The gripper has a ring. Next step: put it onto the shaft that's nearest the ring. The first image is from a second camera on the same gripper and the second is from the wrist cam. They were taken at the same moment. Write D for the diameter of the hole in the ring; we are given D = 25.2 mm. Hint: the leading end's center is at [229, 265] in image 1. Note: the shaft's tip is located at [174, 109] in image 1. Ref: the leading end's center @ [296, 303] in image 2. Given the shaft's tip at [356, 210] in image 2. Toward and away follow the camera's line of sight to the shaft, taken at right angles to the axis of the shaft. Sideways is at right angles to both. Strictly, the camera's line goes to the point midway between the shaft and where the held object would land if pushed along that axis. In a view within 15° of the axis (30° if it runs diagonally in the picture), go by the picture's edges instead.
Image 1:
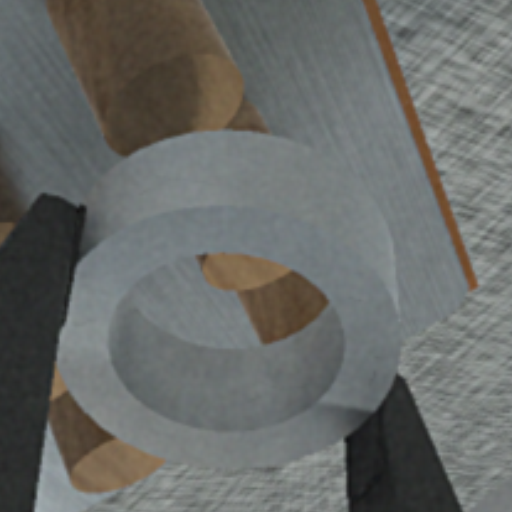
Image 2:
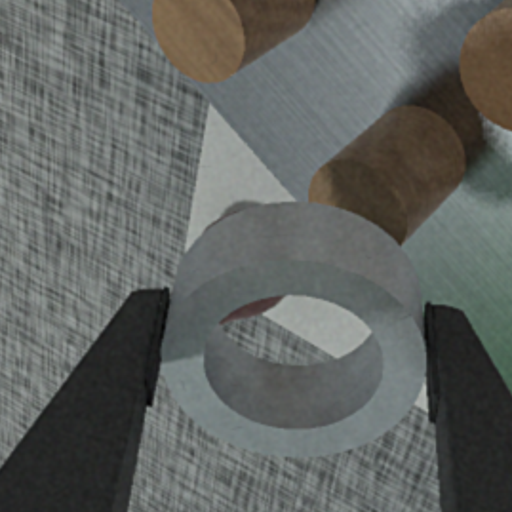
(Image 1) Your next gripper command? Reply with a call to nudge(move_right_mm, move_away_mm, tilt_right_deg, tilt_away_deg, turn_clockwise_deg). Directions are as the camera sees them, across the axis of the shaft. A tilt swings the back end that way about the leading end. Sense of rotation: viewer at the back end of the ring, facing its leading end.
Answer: nudge(2.4, 3.7, 17, 24, 0)
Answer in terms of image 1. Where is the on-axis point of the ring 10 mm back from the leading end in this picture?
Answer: [226, 323]
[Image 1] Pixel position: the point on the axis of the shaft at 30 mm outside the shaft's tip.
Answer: [267, 295]
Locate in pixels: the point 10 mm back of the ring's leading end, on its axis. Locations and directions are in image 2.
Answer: [294, 347]
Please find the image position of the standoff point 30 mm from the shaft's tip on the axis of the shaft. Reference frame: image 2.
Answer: [259, 301]
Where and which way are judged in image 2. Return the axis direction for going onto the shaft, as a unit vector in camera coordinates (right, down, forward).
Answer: [0.53, -0.48, 0.70]
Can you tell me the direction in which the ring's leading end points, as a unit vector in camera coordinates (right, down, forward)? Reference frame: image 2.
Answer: [0.05, -0.60, 0.80]
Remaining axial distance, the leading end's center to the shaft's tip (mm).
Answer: 26 mm
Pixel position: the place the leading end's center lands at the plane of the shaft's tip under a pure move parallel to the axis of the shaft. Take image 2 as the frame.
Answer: [379, 221]
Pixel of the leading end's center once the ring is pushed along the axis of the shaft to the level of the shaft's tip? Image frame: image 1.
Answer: [148, 101]
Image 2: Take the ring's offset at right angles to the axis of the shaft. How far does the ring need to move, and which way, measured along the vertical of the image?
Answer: 4 mm toward the top
